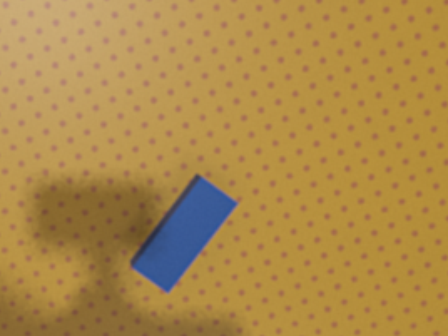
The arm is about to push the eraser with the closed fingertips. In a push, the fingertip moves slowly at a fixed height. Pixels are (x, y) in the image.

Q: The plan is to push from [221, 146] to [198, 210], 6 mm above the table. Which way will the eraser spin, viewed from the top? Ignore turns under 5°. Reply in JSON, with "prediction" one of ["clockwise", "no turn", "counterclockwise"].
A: {"prediction": "no turn"}
